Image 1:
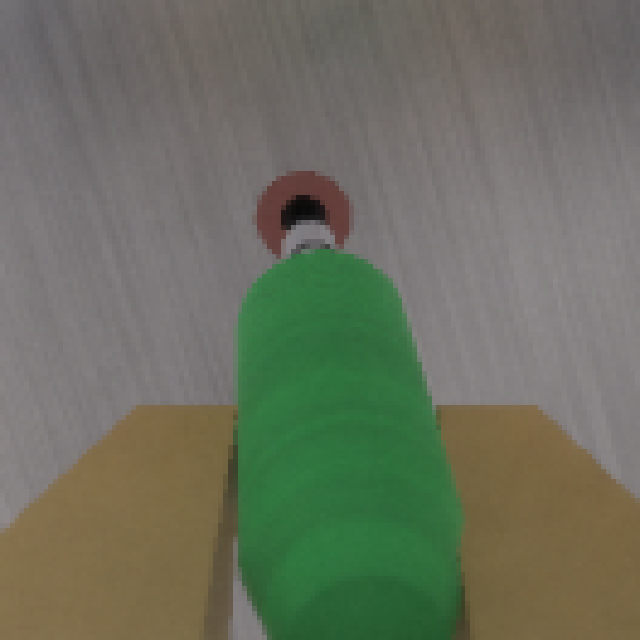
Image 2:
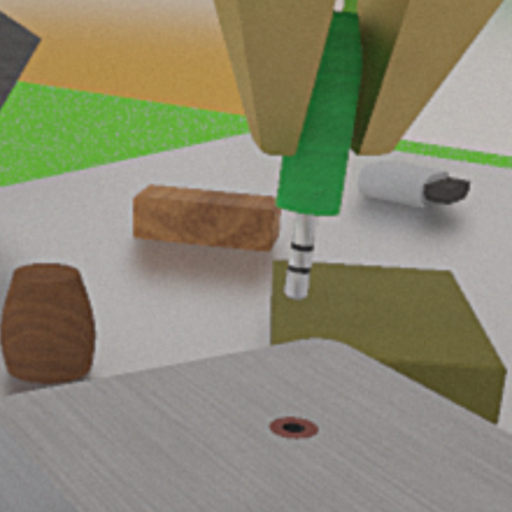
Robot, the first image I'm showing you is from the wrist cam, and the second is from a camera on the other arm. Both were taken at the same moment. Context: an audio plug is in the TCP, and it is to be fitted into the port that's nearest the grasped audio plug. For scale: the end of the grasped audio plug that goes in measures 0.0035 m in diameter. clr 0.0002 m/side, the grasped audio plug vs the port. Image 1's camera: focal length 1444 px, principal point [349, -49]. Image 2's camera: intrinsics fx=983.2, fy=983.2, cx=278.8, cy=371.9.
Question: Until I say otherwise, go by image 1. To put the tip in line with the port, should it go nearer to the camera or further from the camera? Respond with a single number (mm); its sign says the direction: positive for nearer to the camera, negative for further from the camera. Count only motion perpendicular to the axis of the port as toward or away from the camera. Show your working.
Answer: Image 1: tip at [309, 243], port at [304, 217]
Image 2: tip at [295, 296], port at [293, 427]
Let g be the gap along the axis, d the offset away from image 1's camera, and s the offset to the right in image 1
s ≈ 0.5 mm
In image 1 it looks 1.6 mm out along the axis: 0.36 g + 0.93 d - 0.01 s = 1.6
In image 2 it looks 20.5 mm out along the axis: 0.9 g - 0.42 d + 0.14 s = 20.5
Solving: g = 19.9 mm, d = -6.0 mm
So: -6.0

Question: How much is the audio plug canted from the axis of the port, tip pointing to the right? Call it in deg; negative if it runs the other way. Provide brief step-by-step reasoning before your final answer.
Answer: Tip at [309, 243]
30 mm back along its center line: [343, 479]
If it were straight, that would be at [295, 491]
The difference has a component of 46.5 px to the right
At about 21.35 px/mm, that's 46.5 / 21.35 = 2.2 mm
Its back end leans asin(2.2 / 30) = 4° that way, so its tip points to the left
So: -4

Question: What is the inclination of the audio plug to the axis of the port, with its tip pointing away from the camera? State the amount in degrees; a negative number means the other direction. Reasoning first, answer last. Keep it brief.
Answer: Tip at [309, 243]
30 mm back along its center line: [343, 479]
If it were straight, that would be at [295, 491]
The difference has a component of 14.0 px nearer to the camera
At about 19.66 px/mm, that's 14.0 / 19.66 = 0.7 mm
Its back end leans asin(0.7 / 30) = 1° that way, so its tip points further from the camera
So: 1
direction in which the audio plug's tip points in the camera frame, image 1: [-0.08, -0.17, 0.98]
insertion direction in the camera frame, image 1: [-0.01, -0.19, 0.98]
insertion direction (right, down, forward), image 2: [-0.07, 0.92, 0.39]
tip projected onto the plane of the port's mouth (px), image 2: [286, 411]
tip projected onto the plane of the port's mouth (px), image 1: [314, 147]

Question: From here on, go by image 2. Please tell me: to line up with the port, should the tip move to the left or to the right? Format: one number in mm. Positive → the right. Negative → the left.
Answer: 1.4

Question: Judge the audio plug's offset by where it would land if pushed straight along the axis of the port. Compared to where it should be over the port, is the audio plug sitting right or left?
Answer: left
